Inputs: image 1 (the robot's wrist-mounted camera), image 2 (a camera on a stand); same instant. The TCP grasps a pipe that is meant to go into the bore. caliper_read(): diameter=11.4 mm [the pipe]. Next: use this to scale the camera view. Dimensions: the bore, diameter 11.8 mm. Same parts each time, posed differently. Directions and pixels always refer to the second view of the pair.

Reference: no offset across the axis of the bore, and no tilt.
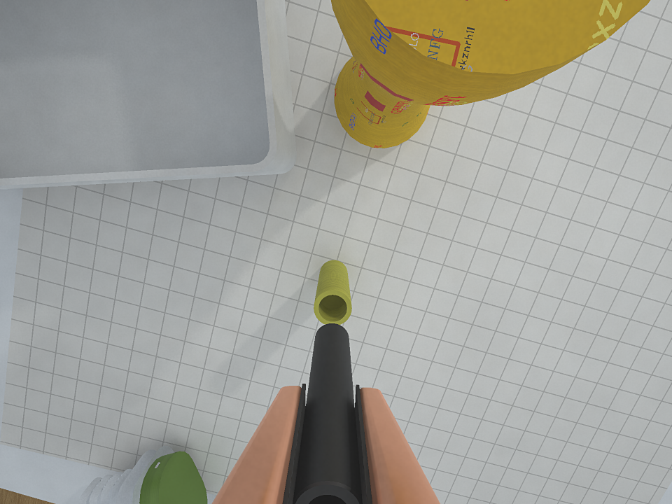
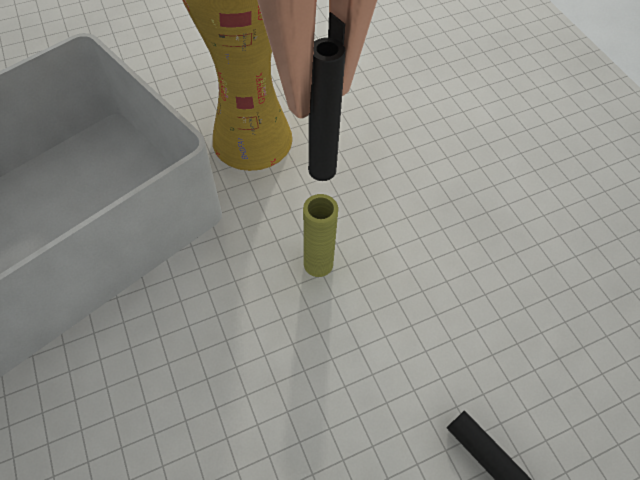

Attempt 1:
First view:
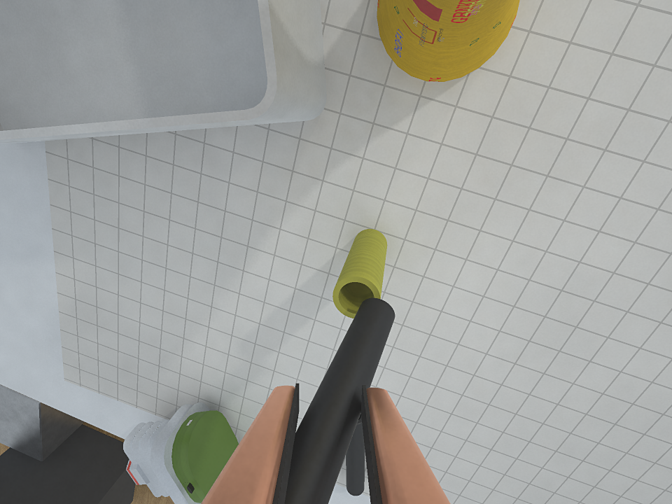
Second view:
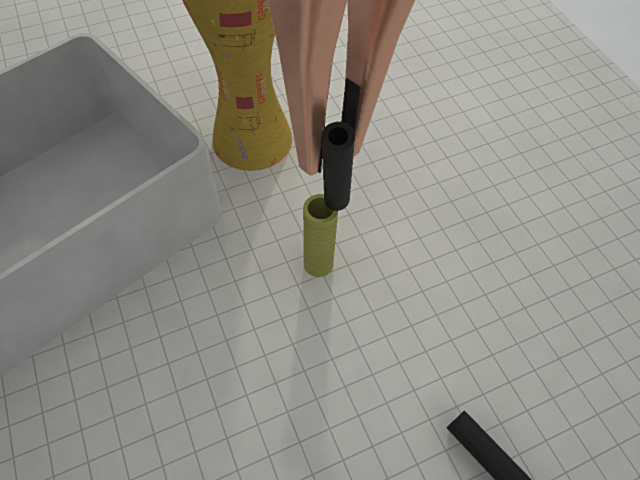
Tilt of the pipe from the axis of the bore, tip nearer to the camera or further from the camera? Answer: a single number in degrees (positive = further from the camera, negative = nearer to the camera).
15
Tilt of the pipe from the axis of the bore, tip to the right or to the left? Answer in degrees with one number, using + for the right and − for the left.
2
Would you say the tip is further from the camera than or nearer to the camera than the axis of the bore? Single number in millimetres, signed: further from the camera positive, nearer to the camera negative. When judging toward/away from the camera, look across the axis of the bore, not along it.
3.1
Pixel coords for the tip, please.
(337, 198)

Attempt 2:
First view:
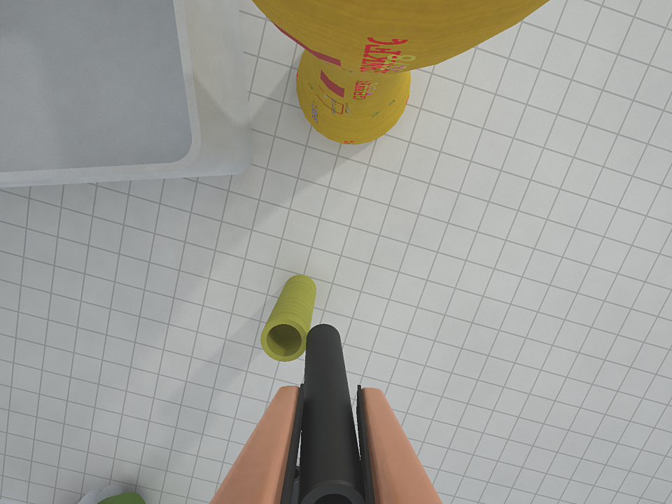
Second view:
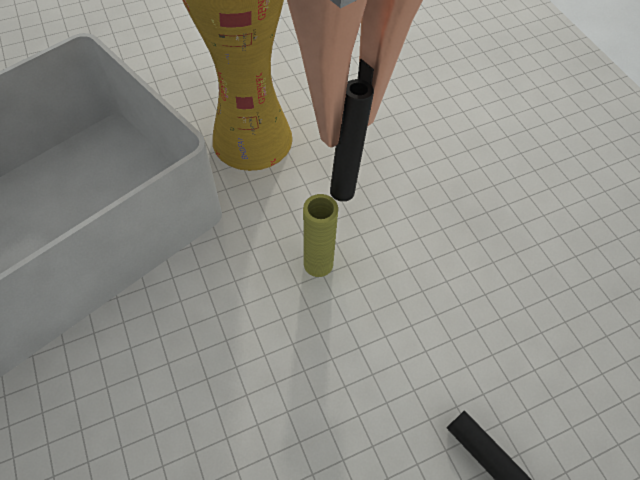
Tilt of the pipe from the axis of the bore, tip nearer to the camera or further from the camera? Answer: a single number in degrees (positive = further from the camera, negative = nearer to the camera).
-3
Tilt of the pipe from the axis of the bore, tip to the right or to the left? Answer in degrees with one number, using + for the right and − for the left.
-2
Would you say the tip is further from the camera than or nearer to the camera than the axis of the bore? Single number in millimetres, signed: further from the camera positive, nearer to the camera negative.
9.5
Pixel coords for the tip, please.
(342, 191)
